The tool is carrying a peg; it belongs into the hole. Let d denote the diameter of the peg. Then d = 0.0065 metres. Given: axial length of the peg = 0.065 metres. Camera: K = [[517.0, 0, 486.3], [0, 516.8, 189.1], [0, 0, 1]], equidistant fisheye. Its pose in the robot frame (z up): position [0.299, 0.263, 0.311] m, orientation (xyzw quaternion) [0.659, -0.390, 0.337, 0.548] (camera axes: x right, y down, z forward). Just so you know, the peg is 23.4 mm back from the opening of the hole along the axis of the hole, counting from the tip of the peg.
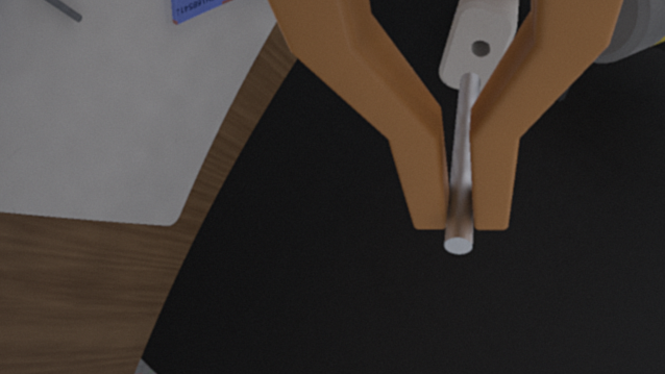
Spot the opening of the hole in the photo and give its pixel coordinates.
(480, 48)

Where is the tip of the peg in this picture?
(470, 80)

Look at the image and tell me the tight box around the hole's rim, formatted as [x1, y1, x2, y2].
[470, 40, 490, 57]

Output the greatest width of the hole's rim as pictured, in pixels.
19 px

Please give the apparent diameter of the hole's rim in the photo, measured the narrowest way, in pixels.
16 px

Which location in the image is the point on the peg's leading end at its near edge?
(471, 72)

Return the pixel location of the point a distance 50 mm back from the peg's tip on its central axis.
(461, 197)

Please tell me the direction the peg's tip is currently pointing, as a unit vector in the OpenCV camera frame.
[0.02, -0.74, 0.67]

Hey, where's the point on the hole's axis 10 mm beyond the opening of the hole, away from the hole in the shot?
(477, 63)

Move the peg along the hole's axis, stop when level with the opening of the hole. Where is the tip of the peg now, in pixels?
(477, 45)

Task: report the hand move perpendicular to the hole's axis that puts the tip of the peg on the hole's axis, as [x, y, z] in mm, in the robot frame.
[-0.4, -1.3, 1.3]

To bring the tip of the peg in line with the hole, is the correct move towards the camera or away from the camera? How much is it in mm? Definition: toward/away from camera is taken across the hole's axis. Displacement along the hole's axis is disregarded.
Away, 1.3 mm

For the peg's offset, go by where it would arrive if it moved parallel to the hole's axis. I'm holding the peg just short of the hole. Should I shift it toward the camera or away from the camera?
I should shift it away from the camera.

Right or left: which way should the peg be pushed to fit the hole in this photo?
It should be pushed to the right.

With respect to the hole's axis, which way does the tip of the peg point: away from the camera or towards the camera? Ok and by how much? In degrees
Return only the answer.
Towards, 2°

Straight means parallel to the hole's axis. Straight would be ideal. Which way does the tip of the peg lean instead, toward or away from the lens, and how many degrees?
Toward the lens, 2°

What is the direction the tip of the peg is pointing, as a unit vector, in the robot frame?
[0.68, -0.59, -0.44]

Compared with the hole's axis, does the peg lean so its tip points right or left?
Left

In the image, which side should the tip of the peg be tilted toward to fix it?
Right
